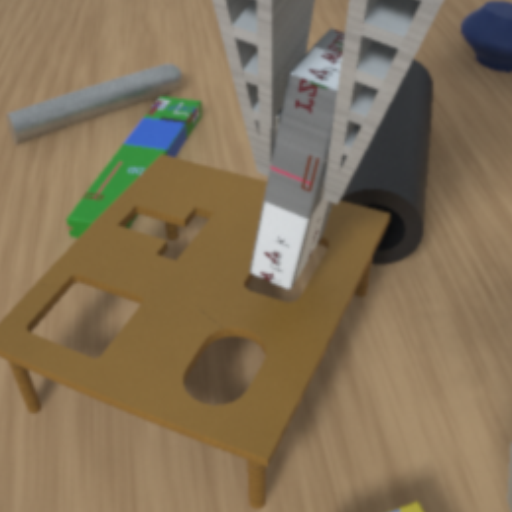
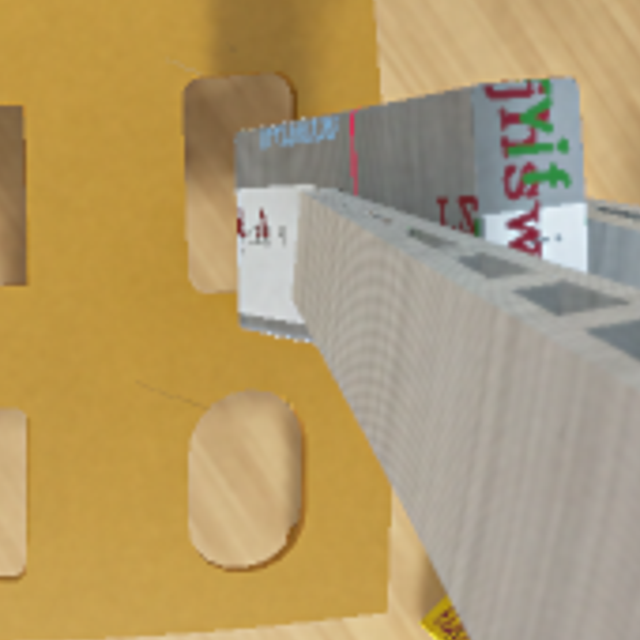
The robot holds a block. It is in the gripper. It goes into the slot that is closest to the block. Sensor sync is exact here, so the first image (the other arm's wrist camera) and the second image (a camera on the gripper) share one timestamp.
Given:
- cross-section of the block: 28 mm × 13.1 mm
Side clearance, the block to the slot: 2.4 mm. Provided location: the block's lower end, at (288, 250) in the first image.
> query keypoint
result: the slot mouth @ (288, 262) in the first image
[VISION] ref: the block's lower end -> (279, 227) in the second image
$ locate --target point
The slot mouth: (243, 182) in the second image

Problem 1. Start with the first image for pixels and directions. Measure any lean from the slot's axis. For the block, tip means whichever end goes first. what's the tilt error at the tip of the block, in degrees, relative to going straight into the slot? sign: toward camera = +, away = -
-4°
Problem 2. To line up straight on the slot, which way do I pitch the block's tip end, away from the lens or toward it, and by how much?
Toward the lens, 4°
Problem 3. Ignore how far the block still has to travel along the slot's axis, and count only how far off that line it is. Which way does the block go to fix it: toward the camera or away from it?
Away from the camera, 7.5 mm.
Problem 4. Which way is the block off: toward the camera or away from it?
Toward the camera, 7.5 mm.
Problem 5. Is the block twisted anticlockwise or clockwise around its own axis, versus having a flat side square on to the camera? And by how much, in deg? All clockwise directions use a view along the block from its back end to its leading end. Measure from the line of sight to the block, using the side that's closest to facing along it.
Clockwise, 13°
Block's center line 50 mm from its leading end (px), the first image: (322, 112)
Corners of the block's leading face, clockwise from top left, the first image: (286, 215), (324, 231), (290, 290), (248, 272)
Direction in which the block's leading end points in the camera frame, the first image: [-0.18, 0.68, 0.70]
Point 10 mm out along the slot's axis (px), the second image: (258, 179)
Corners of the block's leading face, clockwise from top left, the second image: (233, 131), (317, 126), (323, 321), (238, 330)
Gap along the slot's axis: 11.5 mm
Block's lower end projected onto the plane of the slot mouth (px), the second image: (262, 228)
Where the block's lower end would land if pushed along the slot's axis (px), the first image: (287, 279)
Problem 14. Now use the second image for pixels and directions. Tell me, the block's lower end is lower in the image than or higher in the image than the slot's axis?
Lower
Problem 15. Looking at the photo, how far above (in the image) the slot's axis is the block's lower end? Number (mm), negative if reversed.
-7.1
